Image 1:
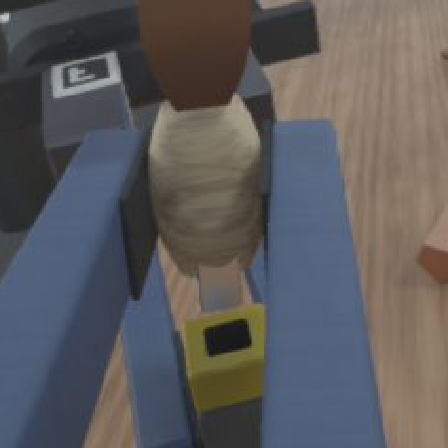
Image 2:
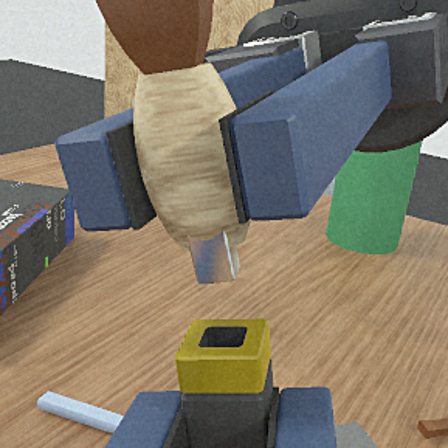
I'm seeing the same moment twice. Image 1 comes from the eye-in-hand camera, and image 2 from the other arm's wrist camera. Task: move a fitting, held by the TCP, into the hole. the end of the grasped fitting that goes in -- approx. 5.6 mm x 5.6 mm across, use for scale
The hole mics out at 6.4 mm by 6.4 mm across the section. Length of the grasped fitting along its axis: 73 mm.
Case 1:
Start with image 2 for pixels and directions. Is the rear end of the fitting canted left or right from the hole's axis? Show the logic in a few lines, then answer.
Leading end at (219, 275)
30 mm back along its center line: (171, 55)
If it were straight, that would be at (195, 52)
The difference has a component of 24.2 px left
At about 8.09 px/mm, that's 24.2 / 8.09 = 3.0 mm
Its rear end leans asin(3.0 / 30) = 6° that way, so its leading end points right
=> left

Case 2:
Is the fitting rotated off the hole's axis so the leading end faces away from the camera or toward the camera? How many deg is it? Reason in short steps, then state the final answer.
If it were straight, the fitting would be seen about 68° from end-on
It's seen about 69° from end-on
Its rear end leans 69 - 68 = 1° away from the camera, so its leading end points toward the camera
=> toward, 1°

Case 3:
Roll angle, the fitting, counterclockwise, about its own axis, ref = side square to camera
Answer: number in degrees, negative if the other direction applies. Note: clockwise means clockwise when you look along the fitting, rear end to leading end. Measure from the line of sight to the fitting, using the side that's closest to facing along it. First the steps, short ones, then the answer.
Across its leading end, its midline runs from (201, 277) to (238, 273)
Square to the camera, that would run from (200, 279) to (238, 271)
So it's rolled about 14° clockwise
=> -14

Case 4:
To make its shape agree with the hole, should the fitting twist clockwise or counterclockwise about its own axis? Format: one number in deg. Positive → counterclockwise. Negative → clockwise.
-1

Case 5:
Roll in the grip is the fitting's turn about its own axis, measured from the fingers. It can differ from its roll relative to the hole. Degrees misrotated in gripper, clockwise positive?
-11°

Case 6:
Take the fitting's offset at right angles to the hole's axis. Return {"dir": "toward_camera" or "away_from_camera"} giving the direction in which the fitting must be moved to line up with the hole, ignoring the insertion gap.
{"dir": "toward_camera"}

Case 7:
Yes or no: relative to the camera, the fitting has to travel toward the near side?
Yes
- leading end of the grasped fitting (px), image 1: (220, 298)
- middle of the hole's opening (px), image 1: (227, 337)
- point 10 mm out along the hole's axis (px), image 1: (214, 277)
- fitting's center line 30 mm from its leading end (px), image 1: (199, 88)
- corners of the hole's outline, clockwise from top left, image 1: (203, 328), (246, 317), (252, 346), (207, 357)
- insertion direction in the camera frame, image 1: [0.17, 0.93, 0.32]
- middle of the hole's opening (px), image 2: (223, 336)
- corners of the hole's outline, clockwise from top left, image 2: (206, 326), (247, 326), (241, 346), (198, 347)
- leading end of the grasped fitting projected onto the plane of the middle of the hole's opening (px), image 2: (225, 327)
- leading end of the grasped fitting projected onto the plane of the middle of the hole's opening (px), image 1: (231, 350)
